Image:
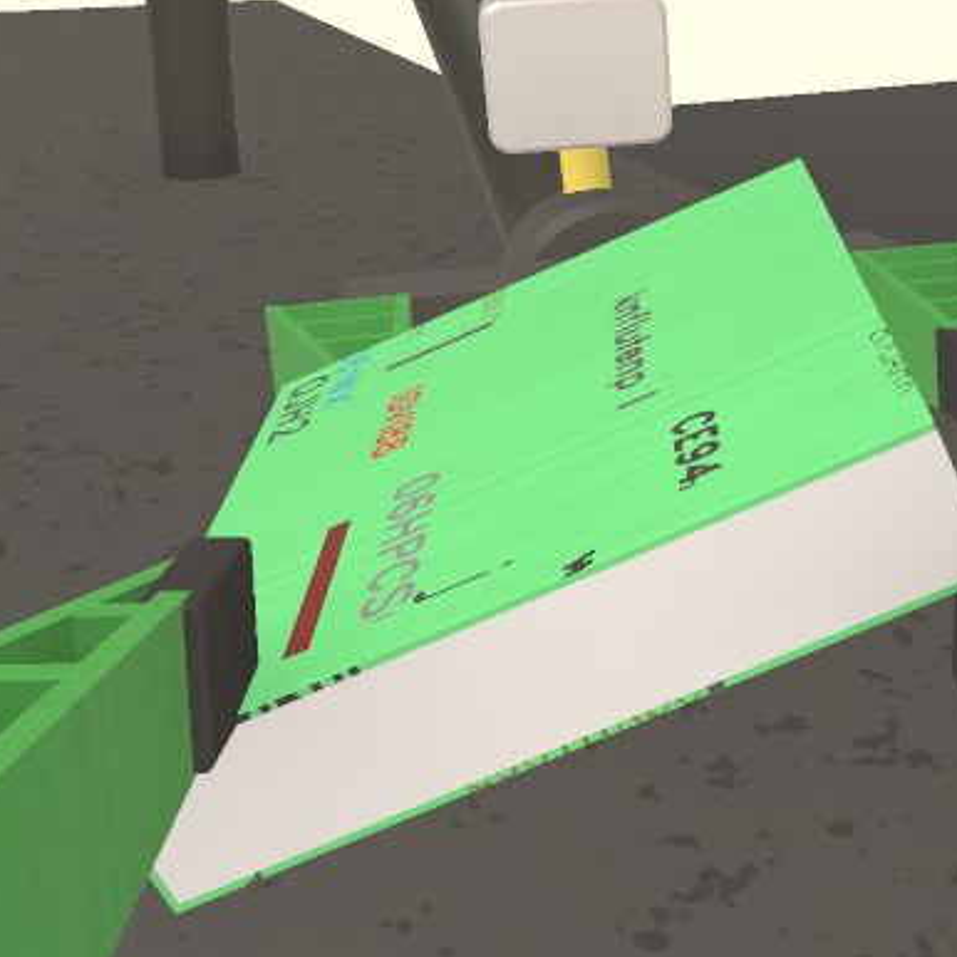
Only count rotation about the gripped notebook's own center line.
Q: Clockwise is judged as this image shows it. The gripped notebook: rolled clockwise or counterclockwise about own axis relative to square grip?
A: counterclockwise
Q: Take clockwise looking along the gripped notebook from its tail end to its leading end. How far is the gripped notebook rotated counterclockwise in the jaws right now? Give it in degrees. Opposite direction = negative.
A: 24
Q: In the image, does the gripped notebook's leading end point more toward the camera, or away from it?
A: away
